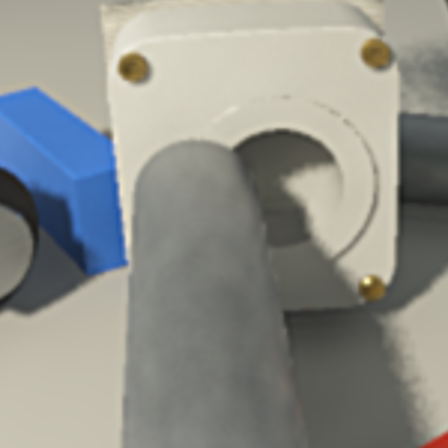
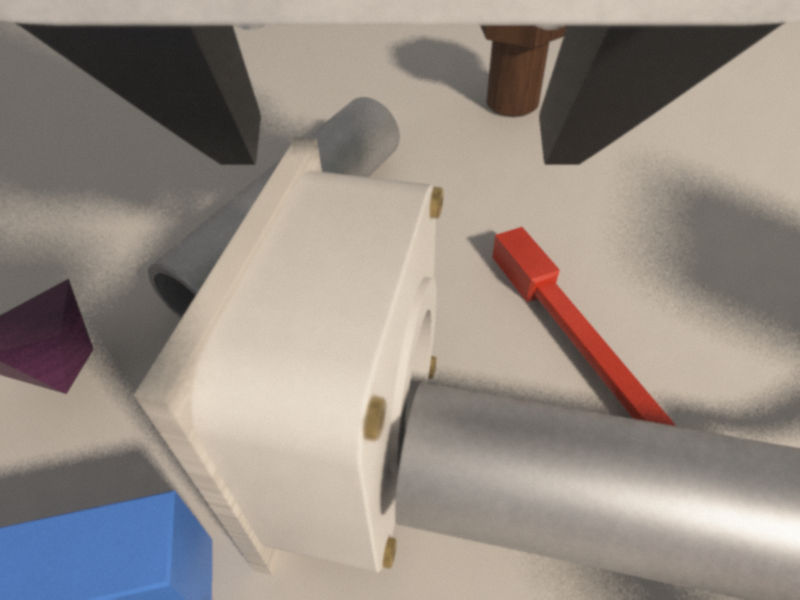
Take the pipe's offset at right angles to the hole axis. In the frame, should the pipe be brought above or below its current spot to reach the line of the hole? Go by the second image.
Above

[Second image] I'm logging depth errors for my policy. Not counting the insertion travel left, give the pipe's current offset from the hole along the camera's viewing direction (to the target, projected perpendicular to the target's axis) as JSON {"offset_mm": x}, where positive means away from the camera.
{"offset_mm": -9.4}

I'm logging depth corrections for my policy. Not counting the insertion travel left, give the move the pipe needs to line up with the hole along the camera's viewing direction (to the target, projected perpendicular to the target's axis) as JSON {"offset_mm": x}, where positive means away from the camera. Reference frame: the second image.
{"offset_mm": 9.4}

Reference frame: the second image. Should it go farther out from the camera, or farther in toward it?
Farther out from the camera, 9.4 mm.
